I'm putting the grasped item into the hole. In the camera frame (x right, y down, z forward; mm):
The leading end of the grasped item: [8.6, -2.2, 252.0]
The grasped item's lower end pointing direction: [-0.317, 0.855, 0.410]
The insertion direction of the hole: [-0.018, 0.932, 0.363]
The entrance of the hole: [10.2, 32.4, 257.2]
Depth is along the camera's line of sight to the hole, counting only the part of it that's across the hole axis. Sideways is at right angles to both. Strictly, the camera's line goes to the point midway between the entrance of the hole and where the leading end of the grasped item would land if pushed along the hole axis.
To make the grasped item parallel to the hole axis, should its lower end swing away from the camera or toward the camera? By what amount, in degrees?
toward, 3.4°
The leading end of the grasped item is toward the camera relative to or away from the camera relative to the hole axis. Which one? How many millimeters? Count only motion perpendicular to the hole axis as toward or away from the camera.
away, 8 mm
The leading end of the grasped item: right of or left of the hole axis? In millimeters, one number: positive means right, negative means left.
-3
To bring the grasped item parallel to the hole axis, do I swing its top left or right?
left
